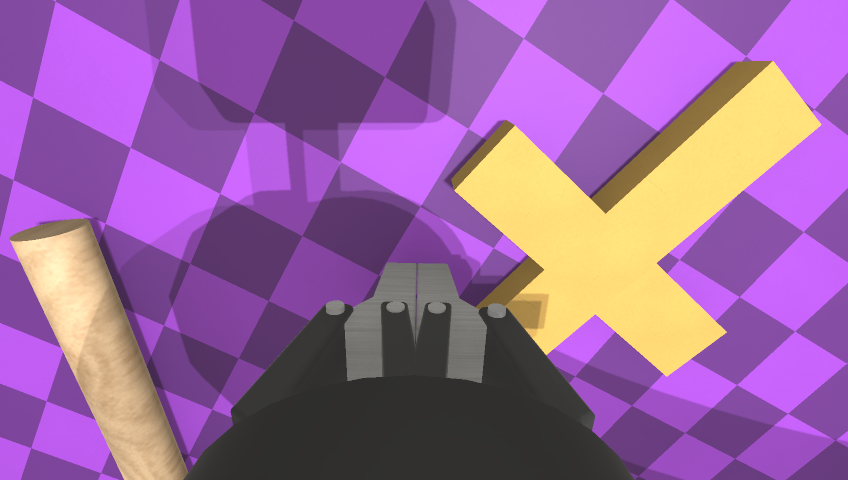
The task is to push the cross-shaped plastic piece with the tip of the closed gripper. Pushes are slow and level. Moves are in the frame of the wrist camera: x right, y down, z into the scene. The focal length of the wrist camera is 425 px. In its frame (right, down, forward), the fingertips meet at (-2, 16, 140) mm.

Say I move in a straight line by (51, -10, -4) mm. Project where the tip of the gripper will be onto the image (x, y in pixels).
(573, 258)

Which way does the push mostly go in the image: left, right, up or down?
right

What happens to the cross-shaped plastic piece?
It slides along with almost no turn.
